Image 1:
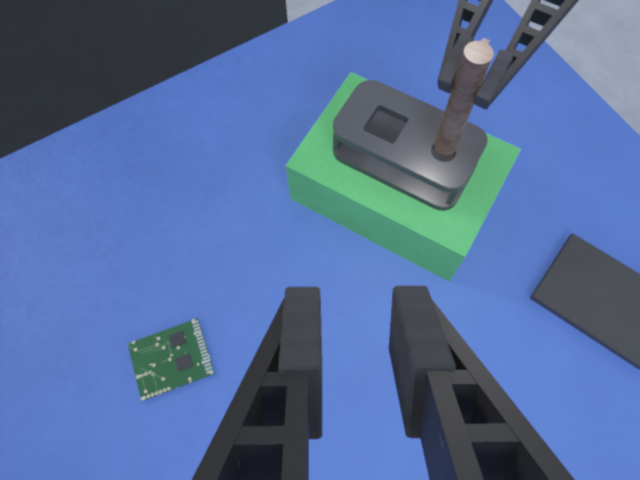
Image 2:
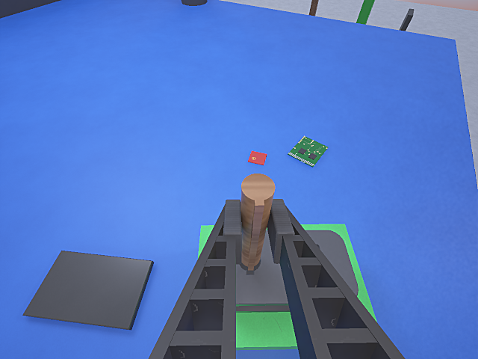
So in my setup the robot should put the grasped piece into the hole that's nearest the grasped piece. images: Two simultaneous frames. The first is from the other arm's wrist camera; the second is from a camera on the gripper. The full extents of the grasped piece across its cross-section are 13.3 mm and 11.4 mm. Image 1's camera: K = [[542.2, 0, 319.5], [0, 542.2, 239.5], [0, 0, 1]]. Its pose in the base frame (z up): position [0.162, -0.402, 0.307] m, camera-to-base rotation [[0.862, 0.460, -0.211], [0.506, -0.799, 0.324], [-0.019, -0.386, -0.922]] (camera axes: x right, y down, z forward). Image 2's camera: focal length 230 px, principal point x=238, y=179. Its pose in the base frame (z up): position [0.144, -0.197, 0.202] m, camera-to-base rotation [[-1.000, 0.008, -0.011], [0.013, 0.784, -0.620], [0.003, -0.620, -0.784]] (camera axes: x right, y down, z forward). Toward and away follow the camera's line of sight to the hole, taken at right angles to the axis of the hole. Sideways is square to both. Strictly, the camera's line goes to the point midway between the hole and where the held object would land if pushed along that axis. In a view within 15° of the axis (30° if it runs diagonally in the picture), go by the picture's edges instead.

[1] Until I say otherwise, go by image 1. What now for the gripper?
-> It's lined up and straight, so push it straight in.
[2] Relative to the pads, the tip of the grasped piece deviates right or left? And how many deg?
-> 0.0 degrees
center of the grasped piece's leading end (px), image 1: x=445, y=145
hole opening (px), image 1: x=443, y=150
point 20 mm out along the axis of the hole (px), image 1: x=451, y=128
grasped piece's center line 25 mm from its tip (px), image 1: x=456, y=115
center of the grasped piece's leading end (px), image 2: x=250, y=256
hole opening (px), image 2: x=249, y=260
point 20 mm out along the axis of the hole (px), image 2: x=251, y=246
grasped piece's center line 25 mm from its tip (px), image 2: x=252, y=237
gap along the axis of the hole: 5.5 mm
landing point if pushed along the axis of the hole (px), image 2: x=249, y=260
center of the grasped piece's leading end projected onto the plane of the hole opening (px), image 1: x=443, y=150
